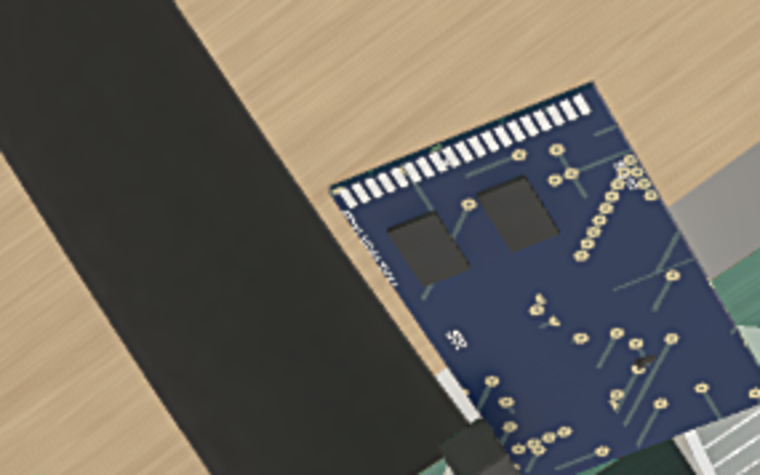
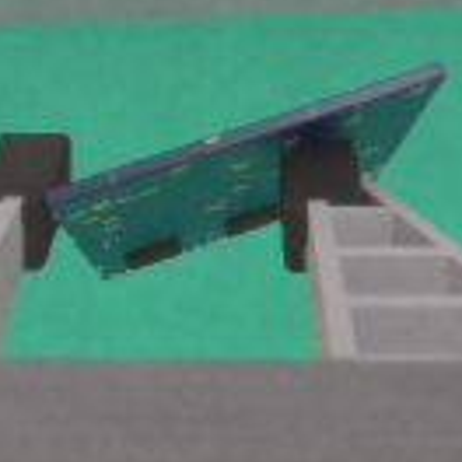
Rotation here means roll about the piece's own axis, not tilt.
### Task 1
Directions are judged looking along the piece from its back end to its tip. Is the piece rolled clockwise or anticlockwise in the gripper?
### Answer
anticlockwise
